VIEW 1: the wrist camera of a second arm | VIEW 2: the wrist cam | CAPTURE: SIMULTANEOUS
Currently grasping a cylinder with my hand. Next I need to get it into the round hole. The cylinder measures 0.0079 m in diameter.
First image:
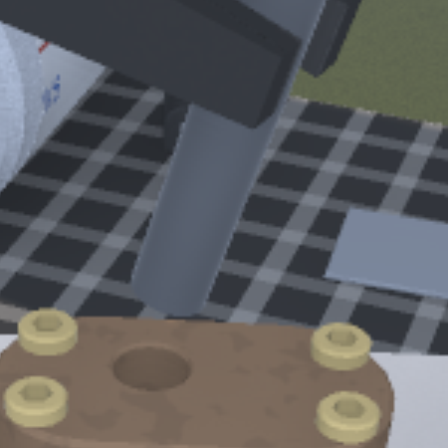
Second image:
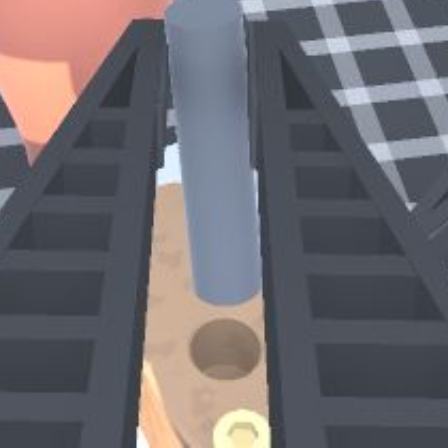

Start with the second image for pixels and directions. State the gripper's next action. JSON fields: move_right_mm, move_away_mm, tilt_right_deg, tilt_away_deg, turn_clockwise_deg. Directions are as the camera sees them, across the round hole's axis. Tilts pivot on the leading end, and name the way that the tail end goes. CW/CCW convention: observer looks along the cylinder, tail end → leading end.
{"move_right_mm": 0.0, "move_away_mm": -1.6, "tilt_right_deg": 6, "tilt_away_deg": -14, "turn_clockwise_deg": 0}
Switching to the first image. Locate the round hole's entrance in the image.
(151, 365)
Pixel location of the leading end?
(168, 291)
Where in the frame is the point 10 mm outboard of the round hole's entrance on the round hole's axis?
(154, 282)
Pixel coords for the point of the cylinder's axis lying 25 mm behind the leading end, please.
(254, 56)
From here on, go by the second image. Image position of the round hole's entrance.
(225, 346)
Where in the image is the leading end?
(227, 282)
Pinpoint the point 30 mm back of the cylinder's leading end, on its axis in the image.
(206, 45)
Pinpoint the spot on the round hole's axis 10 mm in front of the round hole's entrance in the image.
(227, 293)
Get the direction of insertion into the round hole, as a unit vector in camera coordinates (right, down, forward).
[-0.01, 0.79, 0.61]
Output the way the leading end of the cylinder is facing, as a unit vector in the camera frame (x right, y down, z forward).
[0.08, 0.92, 0.39]
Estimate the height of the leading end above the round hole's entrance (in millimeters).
9.6 mm
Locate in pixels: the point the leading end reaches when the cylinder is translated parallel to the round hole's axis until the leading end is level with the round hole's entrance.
(226, 334)
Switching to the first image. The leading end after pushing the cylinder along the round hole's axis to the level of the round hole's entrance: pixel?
(164, 371)
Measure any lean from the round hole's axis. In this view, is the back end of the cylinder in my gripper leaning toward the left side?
No
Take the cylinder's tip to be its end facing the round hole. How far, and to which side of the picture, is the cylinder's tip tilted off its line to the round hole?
15° to the left
